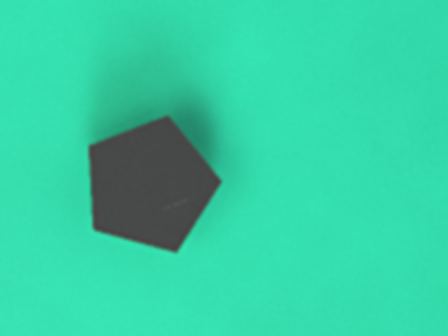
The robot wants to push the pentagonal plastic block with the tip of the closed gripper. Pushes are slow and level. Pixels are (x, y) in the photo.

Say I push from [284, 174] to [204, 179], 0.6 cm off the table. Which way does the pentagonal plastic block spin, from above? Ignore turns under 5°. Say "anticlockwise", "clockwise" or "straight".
straight
